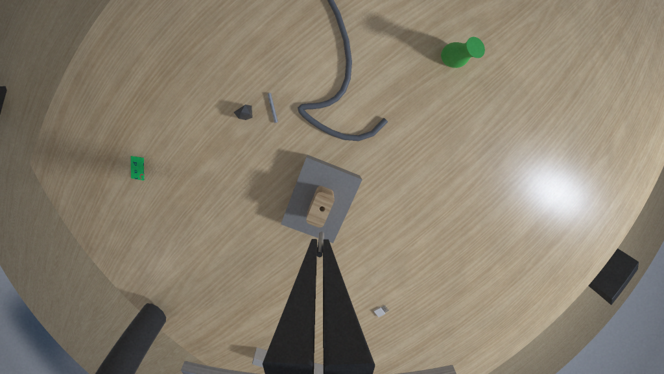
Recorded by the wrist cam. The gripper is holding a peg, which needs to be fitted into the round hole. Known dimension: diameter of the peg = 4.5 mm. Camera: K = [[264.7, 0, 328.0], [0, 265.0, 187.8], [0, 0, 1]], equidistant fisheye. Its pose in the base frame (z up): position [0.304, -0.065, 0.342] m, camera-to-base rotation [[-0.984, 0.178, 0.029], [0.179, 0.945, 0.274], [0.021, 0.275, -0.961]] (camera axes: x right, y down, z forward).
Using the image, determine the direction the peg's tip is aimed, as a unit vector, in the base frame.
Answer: [-0.04, 0.01, -1.00]
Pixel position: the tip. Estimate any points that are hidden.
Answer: (321, 234)
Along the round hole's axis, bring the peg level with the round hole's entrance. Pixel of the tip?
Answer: (321, 209)
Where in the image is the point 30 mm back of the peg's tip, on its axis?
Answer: (319, 251)
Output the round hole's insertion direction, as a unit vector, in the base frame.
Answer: [0.00, 0.00, -1.00]
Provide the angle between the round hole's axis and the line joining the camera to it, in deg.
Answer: 20°
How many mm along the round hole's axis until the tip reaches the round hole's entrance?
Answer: Hard to tell from this far: probably 45 to 73 mm. A closer look would settle it.
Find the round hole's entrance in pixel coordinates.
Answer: (321, 209)
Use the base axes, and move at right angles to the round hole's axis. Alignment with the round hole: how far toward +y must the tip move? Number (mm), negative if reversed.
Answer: -0.8
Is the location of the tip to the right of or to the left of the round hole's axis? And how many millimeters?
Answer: left, 0.1 mm
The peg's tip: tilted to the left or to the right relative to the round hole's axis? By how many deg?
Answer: right, 3°
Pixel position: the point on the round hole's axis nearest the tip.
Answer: (321, 233)
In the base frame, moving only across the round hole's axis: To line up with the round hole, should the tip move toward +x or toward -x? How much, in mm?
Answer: -x, 0.3 mm
